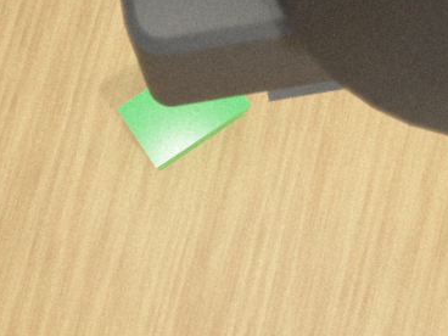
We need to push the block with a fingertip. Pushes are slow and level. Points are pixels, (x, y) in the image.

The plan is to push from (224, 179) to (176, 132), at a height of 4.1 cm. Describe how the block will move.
It slides, and turns clockwise by about 20° (seen from above).
